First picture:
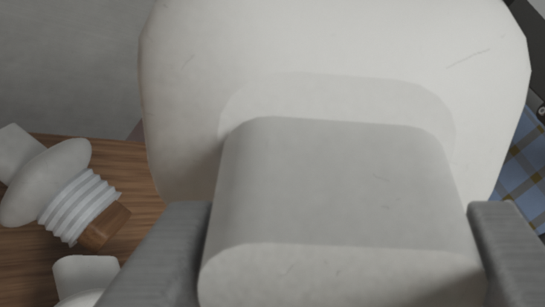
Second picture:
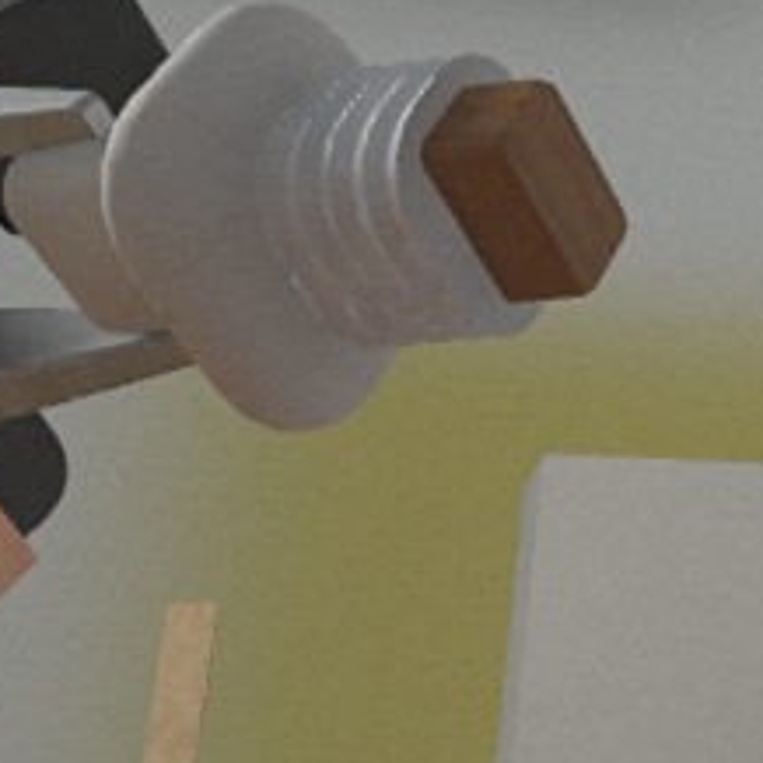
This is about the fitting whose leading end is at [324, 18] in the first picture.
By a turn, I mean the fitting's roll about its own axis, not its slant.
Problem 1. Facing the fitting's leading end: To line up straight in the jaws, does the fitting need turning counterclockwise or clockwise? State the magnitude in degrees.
6.6° clockwise

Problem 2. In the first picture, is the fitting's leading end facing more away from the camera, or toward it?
Away

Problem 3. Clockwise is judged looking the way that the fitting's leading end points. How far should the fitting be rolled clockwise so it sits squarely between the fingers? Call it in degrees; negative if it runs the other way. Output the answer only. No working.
-6.6
